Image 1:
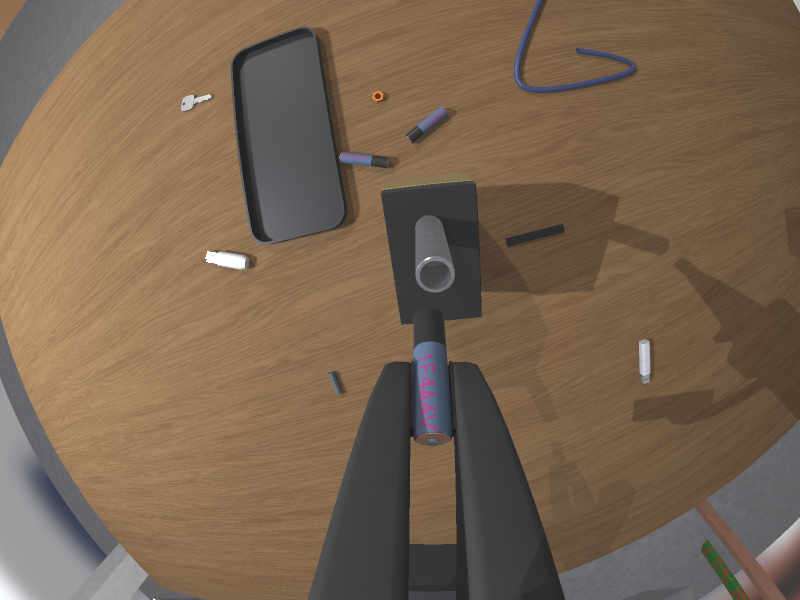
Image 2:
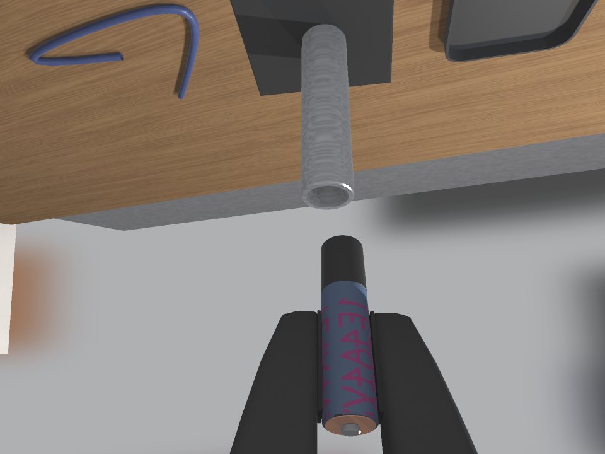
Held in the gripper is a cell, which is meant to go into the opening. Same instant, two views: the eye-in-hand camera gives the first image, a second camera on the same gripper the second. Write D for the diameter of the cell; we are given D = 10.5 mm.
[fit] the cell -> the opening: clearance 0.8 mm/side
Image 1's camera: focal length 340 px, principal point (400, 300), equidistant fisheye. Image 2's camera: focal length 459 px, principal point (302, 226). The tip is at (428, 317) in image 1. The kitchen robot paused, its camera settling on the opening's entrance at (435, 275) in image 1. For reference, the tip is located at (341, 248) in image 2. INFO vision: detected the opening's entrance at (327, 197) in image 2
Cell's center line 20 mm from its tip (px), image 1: (430, 366)
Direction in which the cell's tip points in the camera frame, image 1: [0.02, -0.72, 0.70]
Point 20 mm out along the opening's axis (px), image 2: (329, 261)
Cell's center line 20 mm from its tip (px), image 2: (345, 316)
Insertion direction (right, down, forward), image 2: [0.00, -0.89, 0.46]
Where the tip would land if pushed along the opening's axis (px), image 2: (339, 183)
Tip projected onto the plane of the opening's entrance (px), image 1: (427, 291)

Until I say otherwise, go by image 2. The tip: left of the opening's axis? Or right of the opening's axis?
Right

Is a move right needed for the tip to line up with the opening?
No

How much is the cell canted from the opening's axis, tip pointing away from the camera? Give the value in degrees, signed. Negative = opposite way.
17

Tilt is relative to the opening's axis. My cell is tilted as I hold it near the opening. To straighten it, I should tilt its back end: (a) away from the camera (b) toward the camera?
a

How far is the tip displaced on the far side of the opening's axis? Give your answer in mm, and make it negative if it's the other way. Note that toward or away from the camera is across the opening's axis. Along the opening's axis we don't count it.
-7

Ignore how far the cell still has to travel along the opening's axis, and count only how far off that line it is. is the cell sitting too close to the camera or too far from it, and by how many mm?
too close to the camera, 7 mm

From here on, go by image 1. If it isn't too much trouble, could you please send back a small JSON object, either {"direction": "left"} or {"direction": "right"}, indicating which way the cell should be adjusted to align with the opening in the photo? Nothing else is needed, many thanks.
{"direction": "right"}
